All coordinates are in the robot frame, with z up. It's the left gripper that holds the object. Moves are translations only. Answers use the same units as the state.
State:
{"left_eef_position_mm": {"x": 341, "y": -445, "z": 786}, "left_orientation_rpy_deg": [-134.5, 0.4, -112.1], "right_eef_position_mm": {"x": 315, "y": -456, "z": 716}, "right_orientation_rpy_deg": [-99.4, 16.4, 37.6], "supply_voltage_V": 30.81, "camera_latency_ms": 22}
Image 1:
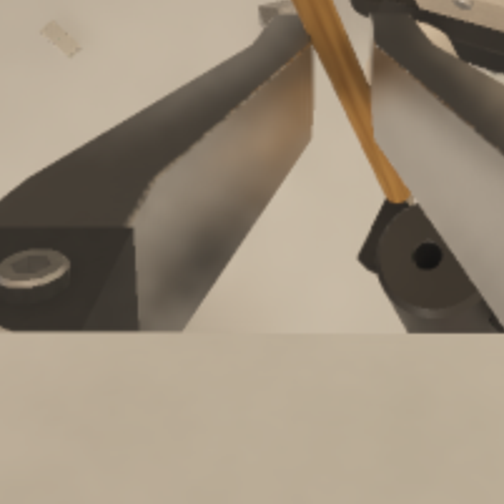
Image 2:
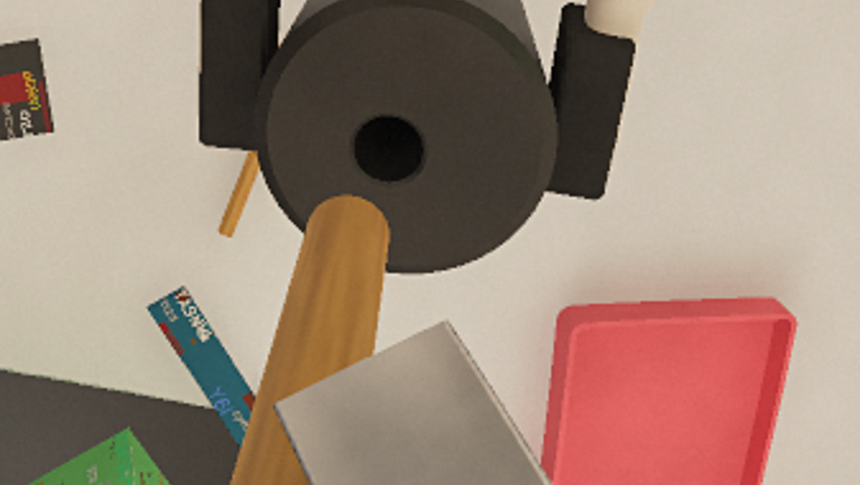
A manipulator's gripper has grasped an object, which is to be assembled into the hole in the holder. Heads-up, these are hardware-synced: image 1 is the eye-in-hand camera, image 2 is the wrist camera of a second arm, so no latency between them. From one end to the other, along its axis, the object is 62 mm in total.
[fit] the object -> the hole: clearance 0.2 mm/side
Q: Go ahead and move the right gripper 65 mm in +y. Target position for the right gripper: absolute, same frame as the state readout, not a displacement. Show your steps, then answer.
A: Now at {"x": 315, "y": -456, "z": 716}
Move by {"x": 0, "y": 65, "z": 0}
x: 315 + 0 = 315
y: -456 + 65 = -391
z: 716 + 0 = 716
So: {"x": 315, "y": -391, "z": 716}
